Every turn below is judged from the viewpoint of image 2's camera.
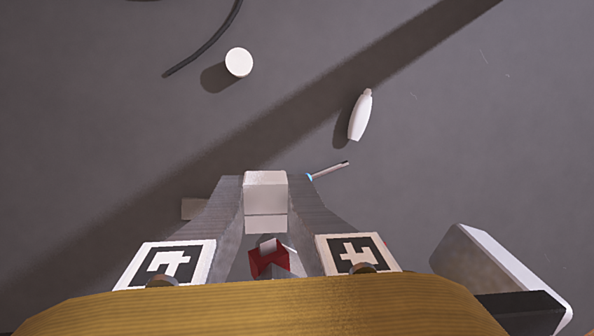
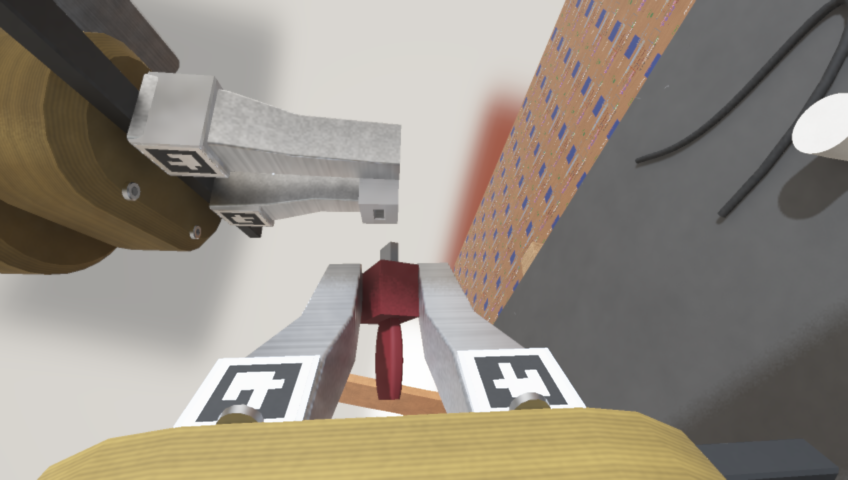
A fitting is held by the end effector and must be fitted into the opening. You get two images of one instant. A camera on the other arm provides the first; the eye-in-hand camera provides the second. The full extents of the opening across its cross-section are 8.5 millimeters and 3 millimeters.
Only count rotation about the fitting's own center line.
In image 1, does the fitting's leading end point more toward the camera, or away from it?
toward

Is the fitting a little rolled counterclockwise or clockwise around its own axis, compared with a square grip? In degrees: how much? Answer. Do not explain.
clockwise, 24.1 deg
